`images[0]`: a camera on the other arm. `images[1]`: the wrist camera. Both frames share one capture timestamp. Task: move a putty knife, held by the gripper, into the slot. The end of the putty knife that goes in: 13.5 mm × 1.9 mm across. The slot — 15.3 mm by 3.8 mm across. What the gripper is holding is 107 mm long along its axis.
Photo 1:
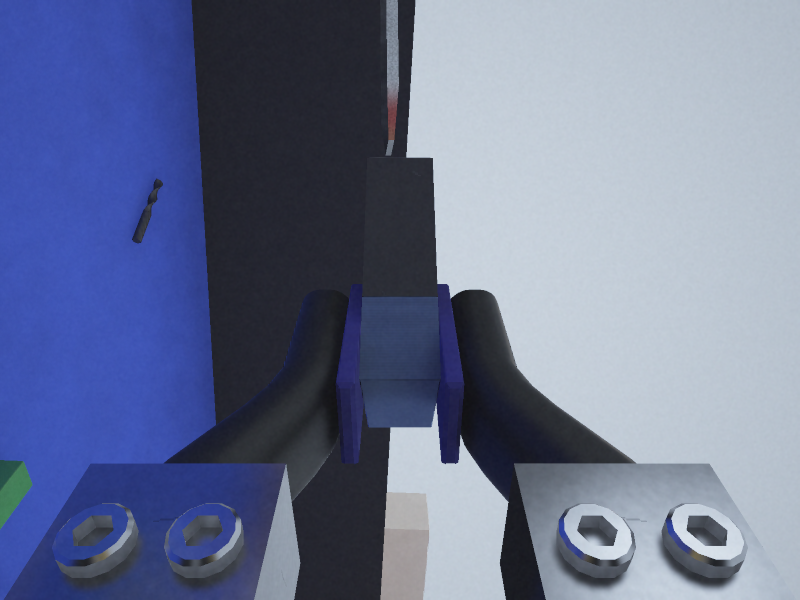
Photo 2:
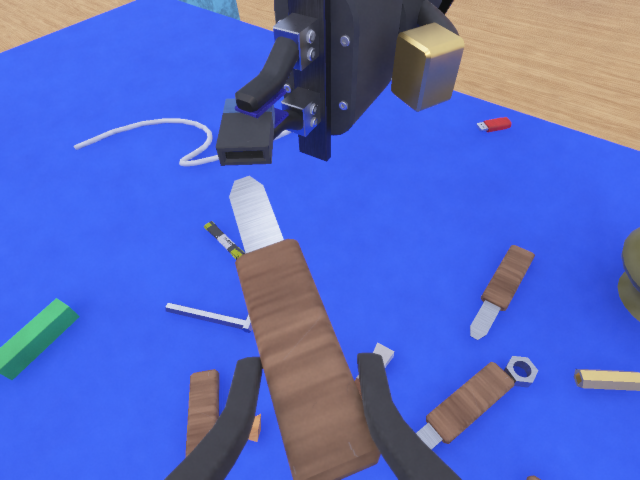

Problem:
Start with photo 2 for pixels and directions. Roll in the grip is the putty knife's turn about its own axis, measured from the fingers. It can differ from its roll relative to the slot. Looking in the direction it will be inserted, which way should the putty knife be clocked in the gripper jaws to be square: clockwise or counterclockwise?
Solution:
Clockwise
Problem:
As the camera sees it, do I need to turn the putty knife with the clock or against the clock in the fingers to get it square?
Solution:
with
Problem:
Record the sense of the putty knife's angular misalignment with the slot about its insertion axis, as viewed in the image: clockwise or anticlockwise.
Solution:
anticlockwise
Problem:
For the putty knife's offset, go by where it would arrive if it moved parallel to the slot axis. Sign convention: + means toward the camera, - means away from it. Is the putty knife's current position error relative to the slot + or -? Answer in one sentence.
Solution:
The error is -.
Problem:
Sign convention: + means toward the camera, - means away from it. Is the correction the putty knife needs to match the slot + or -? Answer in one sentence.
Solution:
The correction is +.
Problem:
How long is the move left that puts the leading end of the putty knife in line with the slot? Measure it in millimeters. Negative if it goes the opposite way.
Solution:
+0.5
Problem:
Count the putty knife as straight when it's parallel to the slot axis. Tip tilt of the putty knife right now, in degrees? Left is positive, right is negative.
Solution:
+17°
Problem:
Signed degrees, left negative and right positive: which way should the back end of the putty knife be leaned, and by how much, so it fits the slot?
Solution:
-17°
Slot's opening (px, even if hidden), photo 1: (399, 200)
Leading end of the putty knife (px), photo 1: (389, 148)
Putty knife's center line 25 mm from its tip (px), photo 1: (388, 19)
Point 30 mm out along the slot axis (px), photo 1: (399, 74)
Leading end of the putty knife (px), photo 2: (242, 179)
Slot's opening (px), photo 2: (244, 156)
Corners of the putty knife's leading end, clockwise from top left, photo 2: (234, 180), (249, 175), (250, 177), (235, 182)
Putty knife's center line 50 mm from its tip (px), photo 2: (276, 281)
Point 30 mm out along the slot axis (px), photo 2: (236, 210)
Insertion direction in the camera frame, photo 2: [-0.03, -0.78, 0.63]
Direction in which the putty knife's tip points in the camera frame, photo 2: [-0.33, -0.74, 0.59]
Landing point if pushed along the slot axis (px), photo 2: (244, 159)
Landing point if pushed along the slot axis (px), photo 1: (389, 200)
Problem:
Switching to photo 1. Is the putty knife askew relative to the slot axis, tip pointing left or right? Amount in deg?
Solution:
Right, 1 deg
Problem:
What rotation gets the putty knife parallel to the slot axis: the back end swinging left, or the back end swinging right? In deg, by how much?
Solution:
Right, 1 deg
